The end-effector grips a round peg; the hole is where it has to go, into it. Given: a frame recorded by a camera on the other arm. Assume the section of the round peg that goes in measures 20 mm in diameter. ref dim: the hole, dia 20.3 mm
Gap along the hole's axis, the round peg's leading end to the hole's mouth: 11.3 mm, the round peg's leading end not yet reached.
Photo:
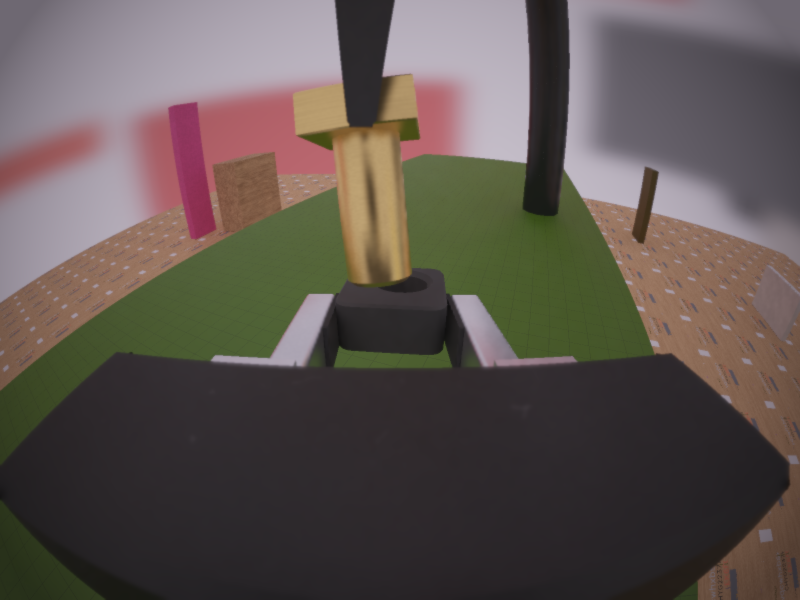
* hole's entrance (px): [402, 280]
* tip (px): [380, 280]
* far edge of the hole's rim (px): [402, 271]
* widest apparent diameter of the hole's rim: 51 px
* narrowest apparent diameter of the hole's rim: 19 px
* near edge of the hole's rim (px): [403, 290]
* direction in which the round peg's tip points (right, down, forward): [0.09, 0.95, 0.29]
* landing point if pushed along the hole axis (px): [380, 312]
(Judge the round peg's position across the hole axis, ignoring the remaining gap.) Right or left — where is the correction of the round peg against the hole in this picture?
Right
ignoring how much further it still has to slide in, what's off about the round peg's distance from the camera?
it's too close
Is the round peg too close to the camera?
Yes.
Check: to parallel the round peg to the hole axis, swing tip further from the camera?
yes
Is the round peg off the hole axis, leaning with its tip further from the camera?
no
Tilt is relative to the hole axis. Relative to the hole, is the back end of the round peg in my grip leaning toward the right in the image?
No
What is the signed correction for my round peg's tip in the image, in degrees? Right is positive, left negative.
-6°
